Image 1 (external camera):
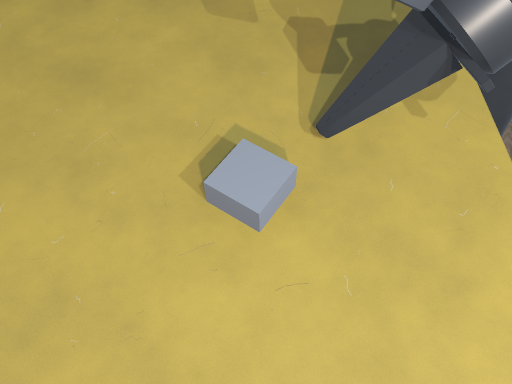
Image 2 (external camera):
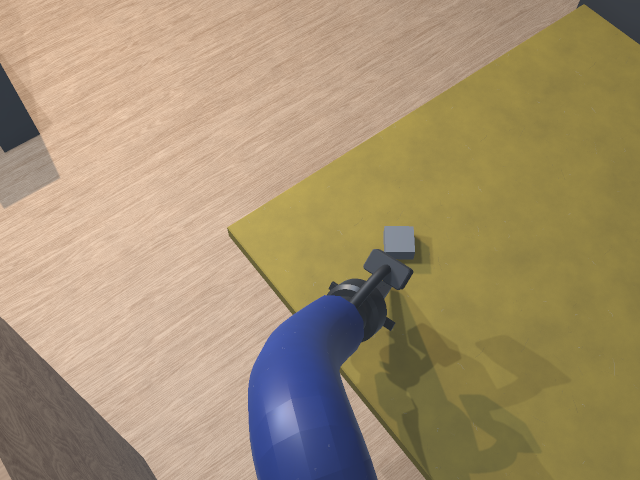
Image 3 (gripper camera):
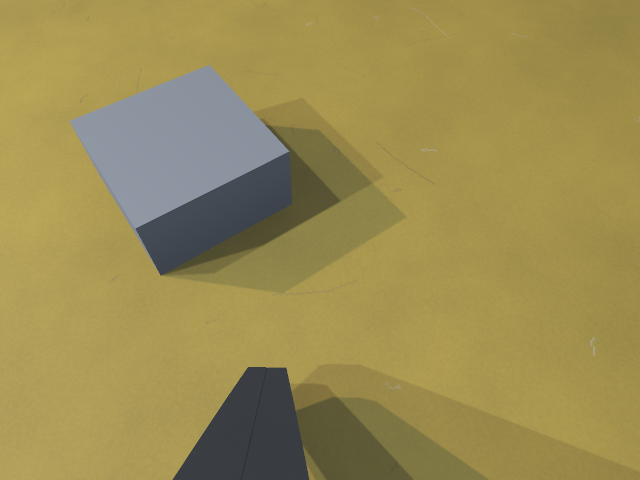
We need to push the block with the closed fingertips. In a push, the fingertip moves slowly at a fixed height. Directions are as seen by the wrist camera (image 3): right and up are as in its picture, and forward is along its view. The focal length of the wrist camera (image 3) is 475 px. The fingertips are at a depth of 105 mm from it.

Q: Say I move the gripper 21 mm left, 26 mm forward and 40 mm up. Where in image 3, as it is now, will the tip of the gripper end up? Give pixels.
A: (203, 211)

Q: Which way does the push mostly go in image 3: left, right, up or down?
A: up

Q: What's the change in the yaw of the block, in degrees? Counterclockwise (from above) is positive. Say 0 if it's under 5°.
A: 0

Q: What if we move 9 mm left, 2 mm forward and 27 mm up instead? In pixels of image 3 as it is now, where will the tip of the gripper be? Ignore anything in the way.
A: (229, 263)

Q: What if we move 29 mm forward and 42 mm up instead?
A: (279, 204)

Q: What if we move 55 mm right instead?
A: (514, 385)
